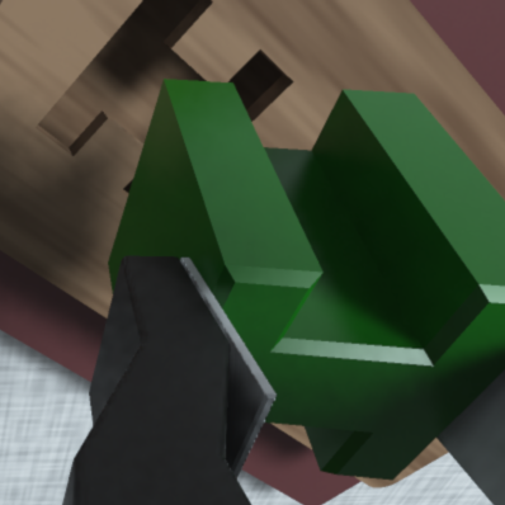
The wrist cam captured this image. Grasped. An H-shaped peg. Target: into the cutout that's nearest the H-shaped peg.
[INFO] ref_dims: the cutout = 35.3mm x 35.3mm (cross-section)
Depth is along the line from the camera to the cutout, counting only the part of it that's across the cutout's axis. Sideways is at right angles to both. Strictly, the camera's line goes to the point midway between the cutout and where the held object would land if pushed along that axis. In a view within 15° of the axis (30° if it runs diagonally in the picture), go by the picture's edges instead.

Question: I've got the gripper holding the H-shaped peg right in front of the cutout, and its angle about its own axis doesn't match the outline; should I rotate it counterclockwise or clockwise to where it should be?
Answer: Rotate it 35° clockwise.

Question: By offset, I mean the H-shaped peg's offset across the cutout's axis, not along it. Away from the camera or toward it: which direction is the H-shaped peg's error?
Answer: Away from the camera.

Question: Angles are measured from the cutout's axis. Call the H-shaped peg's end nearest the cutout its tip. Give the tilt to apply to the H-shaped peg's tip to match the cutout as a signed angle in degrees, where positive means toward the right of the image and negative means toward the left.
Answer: -12°

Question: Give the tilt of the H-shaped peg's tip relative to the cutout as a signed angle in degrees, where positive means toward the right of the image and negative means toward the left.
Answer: +12°

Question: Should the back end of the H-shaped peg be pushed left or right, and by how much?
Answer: Right, 12°
